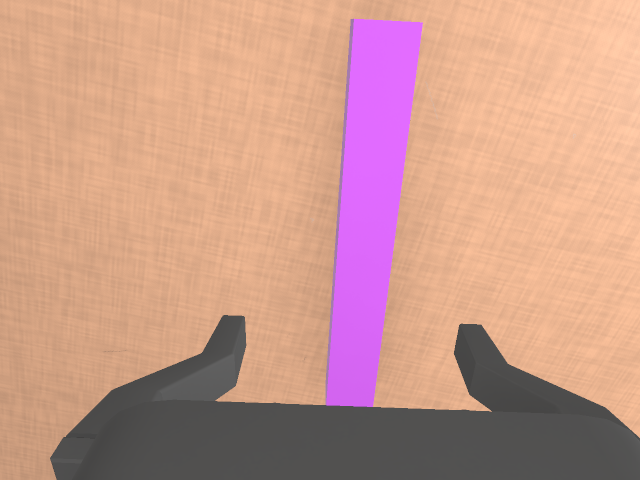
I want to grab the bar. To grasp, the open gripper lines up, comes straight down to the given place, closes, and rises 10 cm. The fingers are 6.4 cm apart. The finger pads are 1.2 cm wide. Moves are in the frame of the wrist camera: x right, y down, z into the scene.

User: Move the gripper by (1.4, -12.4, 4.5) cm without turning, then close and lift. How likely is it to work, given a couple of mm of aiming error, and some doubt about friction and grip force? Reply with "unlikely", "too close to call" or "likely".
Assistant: too close to call
